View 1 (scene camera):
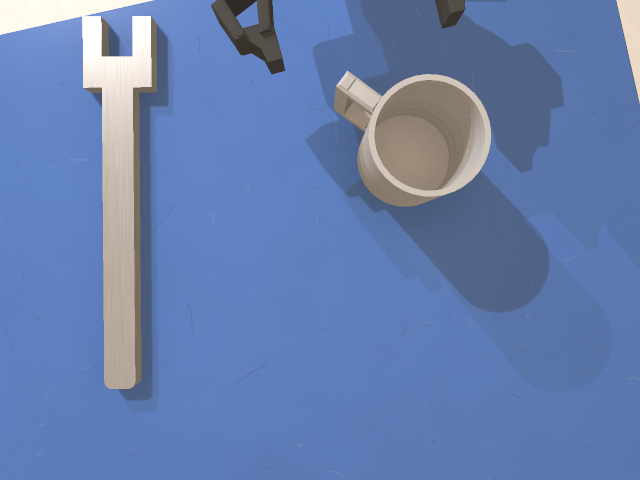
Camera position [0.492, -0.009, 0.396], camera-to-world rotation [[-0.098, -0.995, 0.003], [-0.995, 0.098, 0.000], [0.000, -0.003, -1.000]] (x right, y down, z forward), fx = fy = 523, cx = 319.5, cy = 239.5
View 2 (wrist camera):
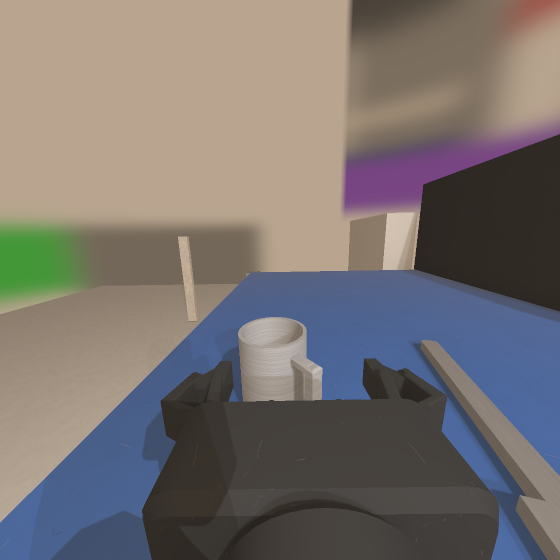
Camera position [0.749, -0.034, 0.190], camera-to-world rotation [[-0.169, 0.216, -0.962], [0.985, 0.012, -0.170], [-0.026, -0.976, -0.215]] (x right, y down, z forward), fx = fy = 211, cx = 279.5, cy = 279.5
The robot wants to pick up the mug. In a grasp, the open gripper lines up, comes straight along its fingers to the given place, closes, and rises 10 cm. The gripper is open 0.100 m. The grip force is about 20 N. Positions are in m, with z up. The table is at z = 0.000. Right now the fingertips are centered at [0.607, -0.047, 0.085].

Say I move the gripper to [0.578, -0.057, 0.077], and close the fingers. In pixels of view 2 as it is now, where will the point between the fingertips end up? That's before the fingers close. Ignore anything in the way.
[290, 359]

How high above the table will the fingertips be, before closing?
0.077 m

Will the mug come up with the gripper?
Yes
